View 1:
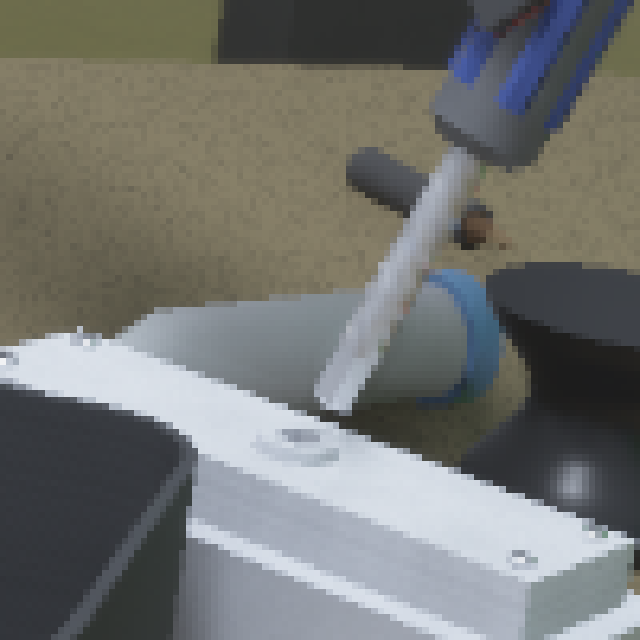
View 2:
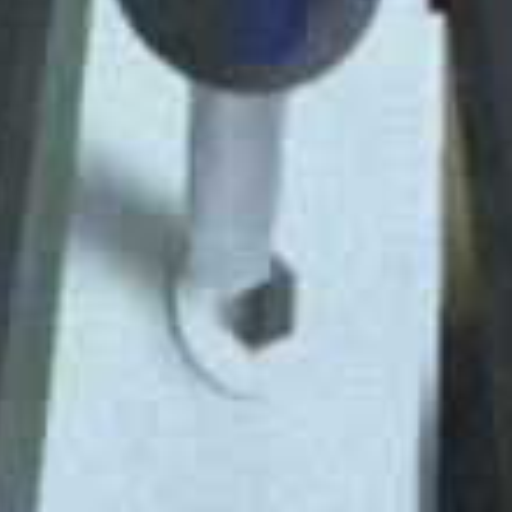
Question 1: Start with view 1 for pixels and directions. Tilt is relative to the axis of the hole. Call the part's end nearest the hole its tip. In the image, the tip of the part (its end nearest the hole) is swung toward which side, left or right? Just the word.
left
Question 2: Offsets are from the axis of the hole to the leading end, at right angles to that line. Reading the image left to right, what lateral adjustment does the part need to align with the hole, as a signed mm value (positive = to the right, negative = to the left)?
-4.2 mm
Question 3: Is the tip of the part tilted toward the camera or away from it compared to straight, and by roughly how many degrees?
Toward the camera, 6°
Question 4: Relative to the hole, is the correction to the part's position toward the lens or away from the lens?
Toward the lens
